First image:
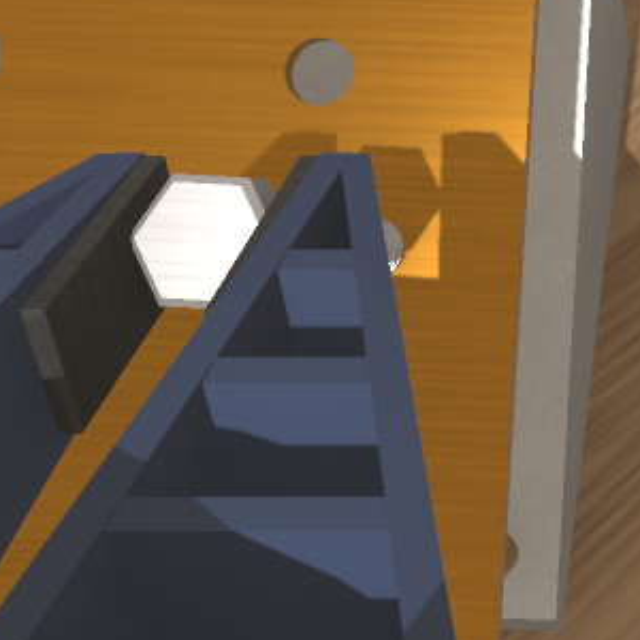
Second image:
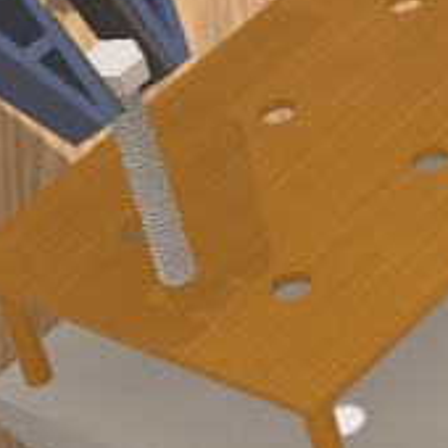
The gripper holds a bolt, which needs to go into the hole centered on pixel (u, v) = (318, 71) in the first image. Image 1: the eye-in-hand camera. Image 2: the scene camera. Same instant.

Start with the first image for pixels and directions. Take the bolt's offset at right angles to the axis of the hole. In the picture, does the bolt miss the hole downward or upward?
It misses downward in the picture.

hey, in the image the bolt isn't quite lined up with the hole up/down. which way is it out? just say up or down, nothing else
down

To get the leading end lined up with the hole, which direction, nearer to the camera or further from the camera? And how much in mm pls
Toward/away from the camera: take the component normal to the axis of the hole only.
Further, 10 mm

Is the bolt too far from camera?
No
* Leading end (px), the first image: (374, 247)
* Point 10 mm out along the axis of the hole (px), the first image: (284, 57)
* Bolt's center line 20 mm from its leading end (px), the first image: (308, 245)
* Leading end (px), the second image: (178, 275)
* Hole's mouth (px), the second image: (290, 285)
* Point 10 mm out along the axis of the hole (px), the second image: (276, 235)
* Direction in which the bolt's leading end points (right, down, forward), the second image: [0.24, 0.79, 0.57]
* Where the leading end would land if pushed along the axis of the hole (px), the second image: (180, 281)
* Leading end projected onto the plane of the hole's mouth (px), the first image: (377, 247)

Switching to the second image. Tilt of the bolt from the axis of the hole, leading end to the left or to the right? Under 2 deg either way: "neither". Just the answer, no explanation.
neither

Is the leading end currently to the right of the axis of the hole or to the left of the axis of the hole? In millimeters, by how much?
Left, 16 mm

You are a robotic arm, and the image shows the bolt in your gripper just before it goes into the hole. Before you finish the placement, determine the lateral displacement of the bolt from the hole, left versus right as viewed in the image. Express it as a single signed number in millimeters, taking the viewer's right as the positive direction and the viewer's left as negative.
-16 mm
